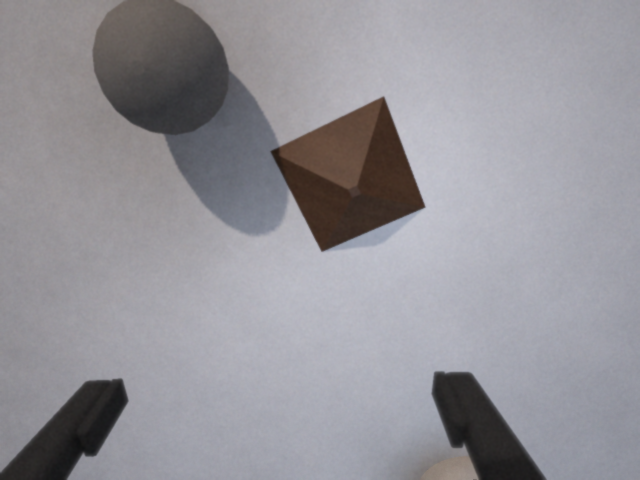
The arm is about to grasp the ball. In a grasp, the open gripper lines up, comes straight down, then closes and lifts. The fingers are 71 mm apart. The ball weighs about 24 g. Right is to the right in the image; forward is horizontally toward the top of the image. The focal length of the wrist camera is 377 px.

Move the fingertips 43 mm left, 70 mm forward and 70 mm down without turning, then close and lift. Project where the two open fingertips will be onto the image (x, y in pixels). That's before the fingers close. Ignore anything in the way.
(54, 70) and (268, 66)

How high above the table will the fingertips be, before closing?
25 mm

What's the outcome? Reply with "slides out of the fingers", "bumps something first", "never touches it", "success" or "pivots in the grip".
success

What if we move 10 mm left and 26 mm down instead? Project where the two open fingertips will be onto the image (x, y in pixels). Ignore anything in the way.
(134, 323) and (374, 318)

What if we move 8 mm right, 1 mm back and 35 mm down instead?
(203, 309) and (425, 304)
